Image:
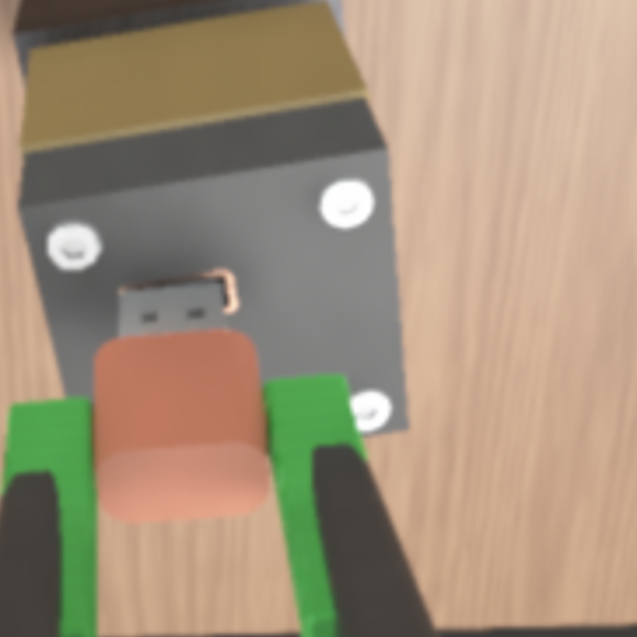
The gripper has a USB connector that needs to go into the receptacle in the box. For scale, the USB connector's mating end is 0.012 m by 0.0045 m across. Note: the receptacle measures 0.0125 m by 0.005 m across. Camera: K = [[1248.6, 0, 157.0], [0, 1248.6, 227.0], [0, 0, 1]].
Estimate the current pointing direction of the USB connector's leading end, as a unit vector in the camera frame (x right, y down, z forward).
[-0.03, -0.55, 0.83]
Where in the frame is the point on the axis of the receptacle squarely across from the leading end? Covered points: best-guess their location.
(179,307)
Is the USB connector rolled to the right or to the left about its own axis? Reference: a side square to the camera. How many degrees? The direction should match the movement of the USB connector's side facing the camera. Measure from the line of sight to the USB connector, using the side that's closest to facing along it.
left, 1 deg
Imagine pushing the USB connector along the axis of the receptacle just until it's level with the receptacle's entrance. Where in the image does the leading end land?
(171,292)
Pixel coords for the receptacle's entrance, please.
(178,298)
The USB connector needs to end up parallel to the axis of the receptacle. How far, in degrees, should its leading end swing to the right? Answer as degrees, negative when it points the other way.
-1
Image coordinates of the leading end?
(172,301)
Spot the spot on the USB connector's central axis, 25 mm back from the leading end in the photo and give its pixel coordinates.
(181,449)
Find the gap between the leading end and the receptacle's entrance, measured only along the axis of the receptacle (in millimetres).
2 mm
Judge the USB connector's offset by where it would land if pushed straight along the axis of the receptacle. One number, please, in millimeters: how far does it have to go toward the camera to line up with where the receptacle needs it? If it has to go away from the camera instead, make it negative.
-1 mm
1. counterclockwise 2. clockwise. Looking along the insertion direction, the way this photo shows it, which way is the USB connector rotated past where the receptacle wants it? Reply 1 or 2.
2
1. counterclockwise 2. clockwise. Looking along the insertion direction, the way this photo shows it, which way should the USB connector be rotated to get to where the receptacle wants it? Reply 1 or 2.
1
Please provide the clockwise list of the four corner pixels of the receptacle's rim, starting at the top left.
(123,290), (226,273), (232,307), (130,323)
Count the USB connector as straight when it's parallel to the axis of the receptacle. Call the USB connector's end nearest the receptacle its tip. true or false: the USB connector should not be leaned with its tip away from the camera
false
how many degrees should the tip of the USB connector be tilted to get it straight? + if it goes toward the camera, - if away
-3°
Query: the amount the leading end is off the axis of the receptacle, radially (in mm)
1 mm
